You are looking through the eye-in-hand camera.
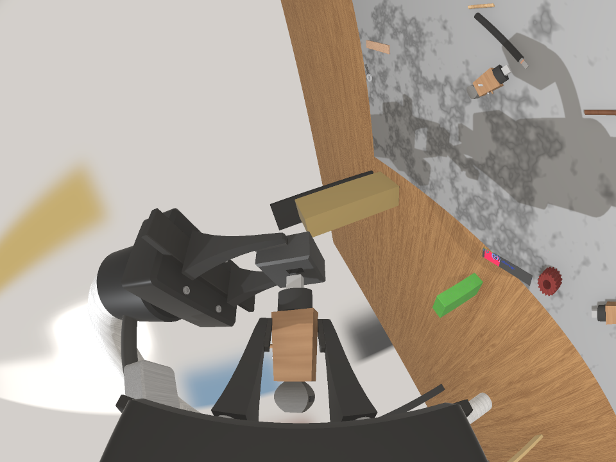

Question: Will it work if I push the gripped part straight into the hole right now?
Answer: Yes. It's lined up and straight, so slide it straight in.
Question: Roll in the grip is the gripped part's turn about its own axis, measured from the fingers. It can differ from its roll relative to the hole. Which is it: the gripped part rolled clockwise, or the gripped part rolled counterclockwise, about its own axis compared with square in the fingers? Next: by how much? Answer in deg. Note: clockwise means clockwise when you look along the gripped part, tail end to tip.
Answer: Hard to tell from this view: probably between 5.0° counterclockwise and 36.0° counterclockwise. A closer look or another angle would help.
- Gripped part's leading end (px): (295, 276)
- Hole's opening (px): (295, 271)
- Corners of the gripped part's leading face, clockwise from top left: (287, 276), (300, 274), (303, 277), (289, 279)
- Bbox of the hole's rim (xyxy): [286, 267, 304, 274]
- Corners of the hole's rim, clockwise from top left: (286, 270), (301, 267), (304, 272), (289, 274)
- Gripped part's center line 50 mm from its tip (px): (294, 371)
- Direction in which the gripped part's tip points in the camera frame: [-0.01, -0.80, 0.60]
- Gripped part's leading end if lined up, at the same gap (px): (295, 276)
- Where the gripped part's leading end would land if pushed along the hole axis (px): (295, 271)
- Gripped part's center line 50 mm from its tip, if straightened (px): (294, 371)
